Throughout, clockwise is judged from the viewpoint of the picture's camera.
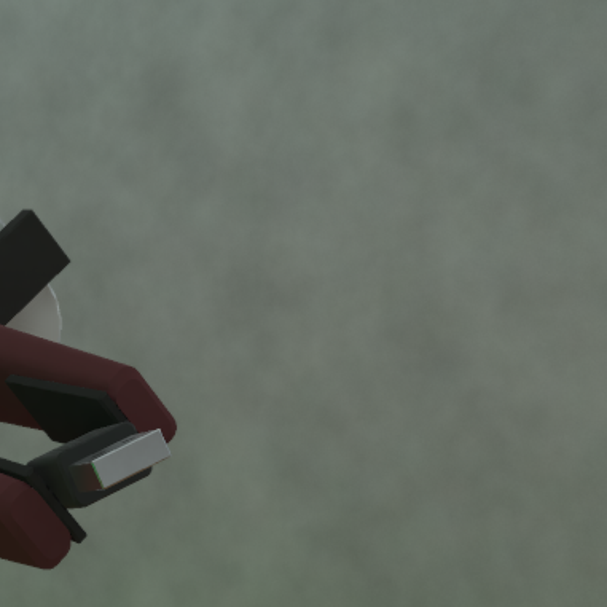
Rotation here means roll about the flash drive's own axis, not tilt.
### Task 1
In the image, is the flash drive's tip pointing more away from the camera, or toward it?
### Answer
Toward
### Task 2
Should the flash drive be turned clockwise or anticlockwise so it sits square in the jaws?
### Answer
Anticlockwise
